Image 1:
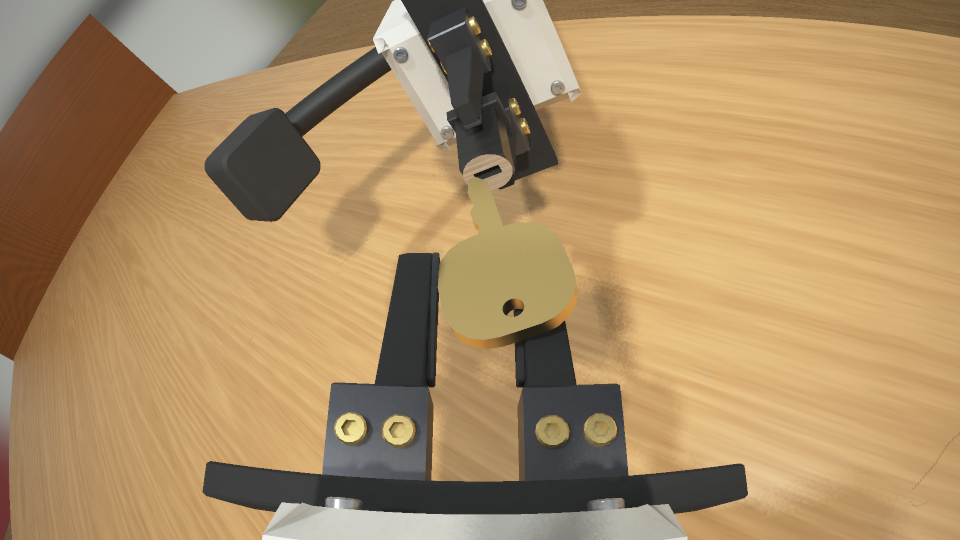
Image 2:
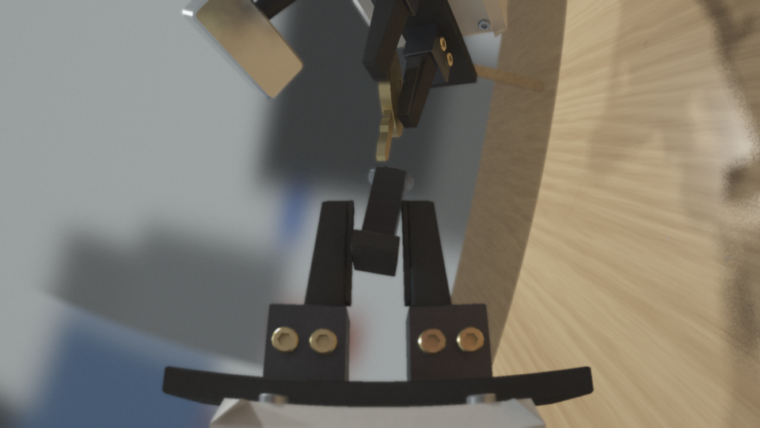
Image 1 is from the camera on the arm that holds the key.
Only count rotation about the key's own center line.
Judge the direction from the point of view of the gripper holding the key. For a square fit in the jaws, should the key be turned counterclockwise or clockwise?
Clockwise
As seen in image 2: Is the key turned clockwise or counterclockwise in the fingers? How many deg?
Clockwise, 15°
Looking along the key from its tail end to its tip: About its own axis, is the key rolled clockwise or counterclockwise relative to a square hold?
Counterclockwise
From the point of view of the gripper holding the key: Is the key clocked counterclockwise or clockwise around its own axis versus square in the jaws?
Counterclockwise
